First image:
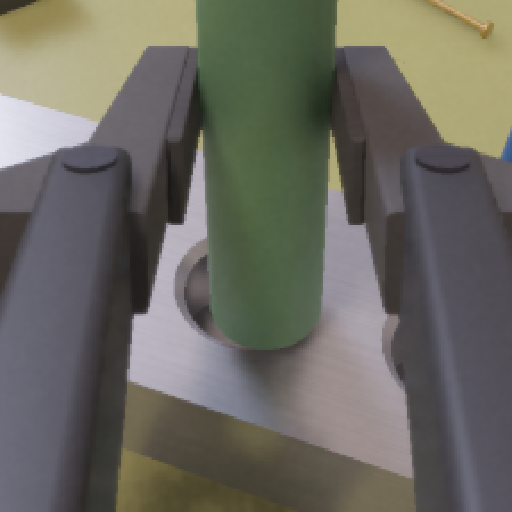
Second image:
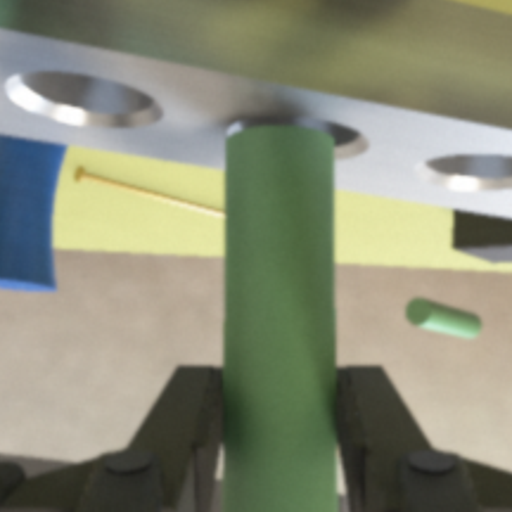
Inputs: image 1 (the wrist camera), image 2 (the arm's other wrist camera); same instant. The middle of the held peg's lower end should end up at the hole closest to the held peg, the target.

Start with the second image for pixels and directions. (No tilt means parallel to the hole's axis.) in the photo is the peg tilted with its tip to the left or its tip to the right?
left

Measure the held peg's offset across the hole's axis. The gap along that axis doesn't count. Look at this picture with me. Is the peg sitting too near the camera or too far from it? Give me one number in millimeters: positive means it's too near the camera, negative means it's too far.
+3.9 mm

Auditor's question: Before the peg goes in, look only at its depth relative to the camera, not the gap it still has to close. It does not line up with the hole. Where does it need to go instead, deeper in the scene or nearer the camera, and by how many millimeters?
Deeper in the scene, 3.9 mm

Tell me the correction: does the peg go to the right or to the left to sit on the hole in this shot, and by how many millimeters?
To the right, 2.8 millimeters

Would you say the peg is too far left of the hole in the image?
Yes

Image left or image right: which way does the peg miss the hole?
Image left
